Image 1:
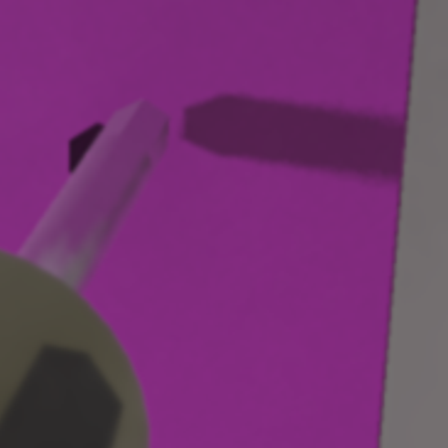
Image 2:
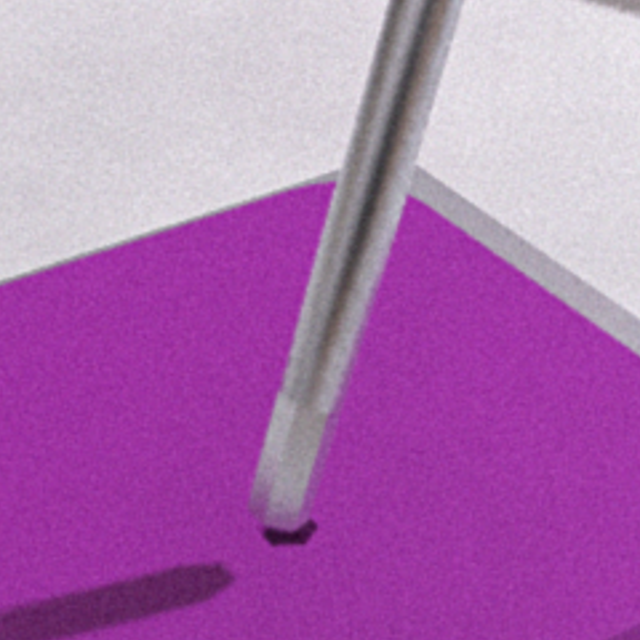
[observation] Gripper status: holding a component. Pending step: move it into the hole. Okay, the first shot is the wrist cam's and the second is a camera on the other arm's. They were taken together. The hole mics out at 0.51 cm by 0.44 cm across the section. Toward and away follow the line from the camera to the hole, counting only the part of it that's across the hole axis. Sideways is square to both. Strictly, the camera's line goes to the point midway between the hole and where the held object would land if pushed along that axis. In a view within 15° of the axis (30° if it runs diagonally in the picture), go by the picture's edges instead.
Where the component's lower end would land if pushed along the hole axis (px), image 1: (134, 116)
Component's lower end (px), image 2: (276, 518)
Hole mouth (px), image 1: (97, 154)
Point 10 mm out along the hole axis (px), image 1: (115, 190)
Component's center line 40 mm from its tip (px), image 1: (25, 314)
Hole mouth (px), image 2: (286, 527)
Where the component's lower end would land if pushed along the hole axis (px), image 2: (276, 559)
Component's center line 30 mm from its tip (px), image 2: (391, 122)
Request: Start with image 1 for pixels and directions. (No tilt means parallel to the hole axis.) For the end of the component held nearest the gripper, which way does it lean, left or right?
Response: left
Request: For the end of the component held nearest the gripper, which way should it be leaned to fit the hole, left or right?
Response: right
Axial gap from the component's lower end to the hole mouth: 3.9 mm
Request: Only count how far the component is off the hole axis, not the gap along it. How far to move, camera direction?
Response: 1.1 mm away from the camera.
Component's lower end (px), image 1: (141, 128)
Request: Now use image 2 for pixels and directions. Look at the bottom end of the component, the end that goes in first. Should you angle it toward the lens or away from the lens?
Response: away
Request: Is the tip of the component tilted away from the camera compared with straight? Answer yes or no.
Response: no
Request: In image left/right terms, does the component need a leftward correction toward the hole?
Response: No
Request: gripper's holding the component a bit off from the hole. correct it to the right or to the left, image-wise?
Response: to the right
